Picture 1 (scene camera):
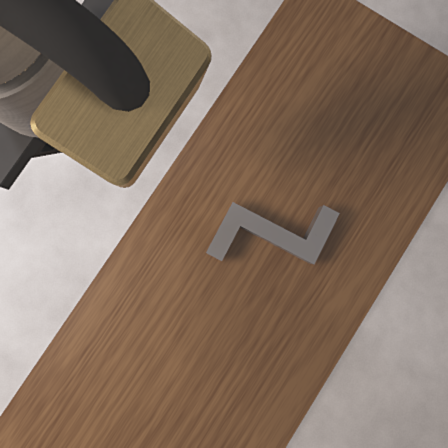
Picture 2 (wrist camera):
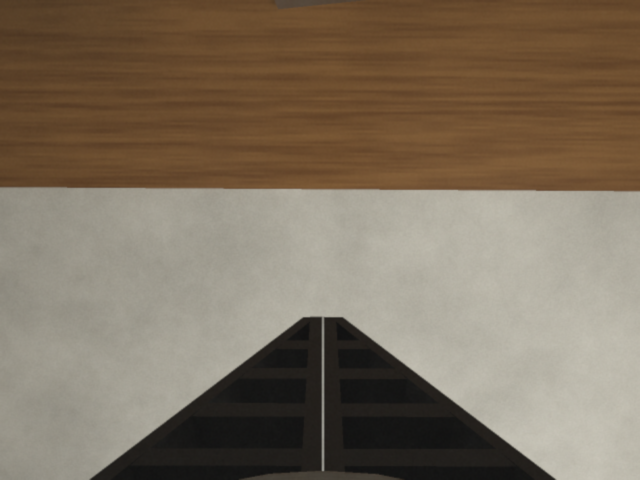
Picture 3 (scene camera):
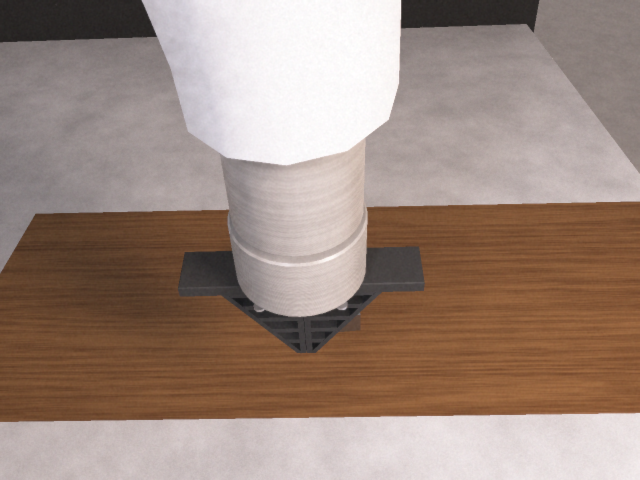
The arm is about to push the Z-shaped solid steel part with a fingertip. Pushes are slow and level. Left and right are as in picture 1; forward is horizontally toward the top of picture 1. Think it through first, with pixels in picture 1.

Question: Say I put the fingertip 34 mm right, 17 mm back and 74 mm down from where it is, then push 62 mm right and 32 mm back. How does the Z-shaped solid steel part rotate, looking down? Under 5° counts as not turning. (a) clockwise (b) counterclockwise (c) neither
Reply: Center of mass: [271, 233]
Path: [178, 184] to [249, 221]
The line of the push goes through the center of mass.
That leaves almost no lever to turn it.
Answer: c
